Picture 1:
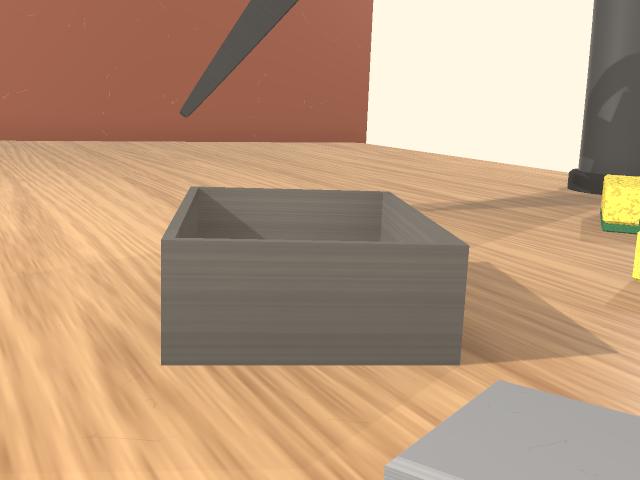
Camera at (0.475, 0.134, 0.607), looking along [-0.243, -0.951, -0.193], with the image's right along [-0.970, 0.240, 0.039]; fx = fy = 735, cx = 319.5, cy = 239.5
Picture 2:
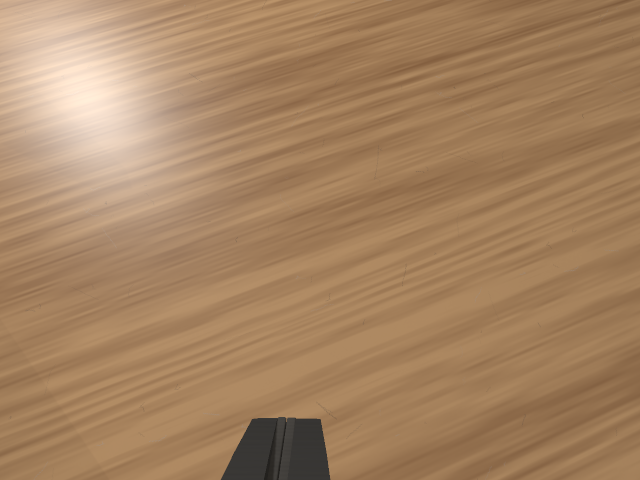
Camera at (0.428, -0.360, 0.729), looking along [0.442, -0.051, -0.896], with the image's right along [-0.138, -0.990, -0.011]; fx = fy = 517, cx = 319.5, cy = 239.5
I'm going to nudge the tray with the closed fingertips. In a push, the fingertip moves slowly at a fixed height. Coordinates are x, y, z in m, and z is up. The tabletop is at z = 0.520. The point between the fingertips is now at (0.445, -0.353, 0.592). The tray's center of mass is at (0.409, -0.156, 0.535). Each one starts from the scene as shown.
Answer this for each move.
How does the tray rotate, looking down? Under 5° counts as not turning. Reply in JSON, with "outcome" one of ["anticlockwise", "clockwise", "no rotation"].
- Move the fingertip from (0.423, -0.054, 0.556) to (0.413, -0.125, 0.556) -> {"outcome": "no rotation"}
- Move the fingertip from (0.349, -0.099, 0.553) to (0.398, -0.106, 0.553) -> {"outcome": "clockwise"}
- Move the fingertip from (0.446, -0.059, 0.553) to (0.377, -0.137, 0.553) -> {"outcome": "anticlockwise"}
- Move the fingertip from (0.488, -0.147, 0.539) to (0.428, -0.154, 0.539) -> {"outcome": "no rotation"}
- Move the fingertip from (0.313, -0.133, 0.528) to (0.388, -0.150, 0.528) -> {"outcome": "no rotation"}
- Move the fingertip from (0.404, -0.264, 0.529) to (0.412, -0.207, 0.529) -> {"outcome": "no rotation"}
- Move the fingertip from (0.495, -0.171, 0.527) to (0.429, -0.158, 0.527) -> {"outcome": "no rotation"}
